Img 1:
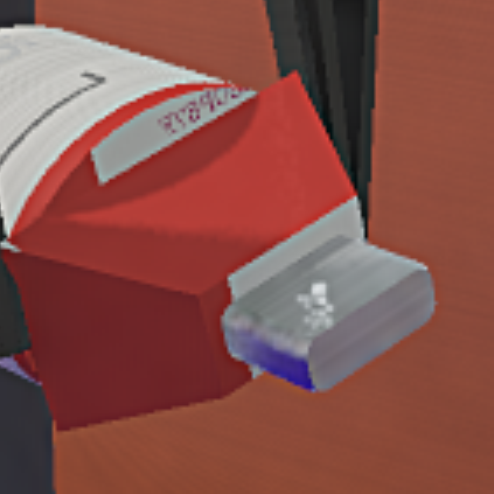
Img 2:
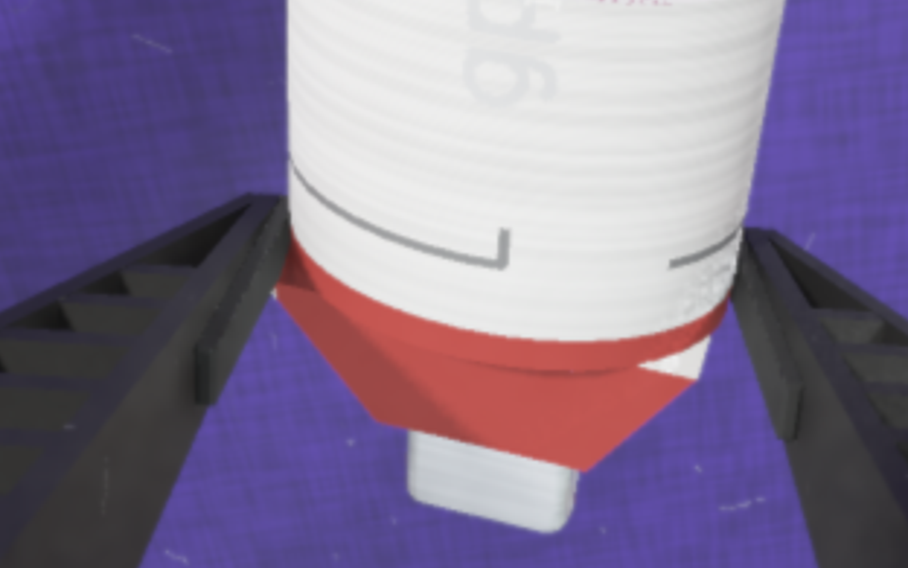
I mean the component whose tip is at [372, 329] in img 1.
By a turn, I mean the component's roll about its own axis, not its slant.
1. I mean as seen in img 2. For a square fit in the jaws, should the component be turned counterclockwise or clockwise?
counterclockwise

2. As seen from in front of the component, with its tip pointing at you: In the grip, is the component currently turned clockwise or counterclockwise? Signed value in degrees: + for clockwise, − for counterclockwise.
-14

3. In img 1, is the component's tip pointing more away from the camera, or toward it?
toward

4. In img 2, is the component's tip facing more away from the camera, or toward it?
away
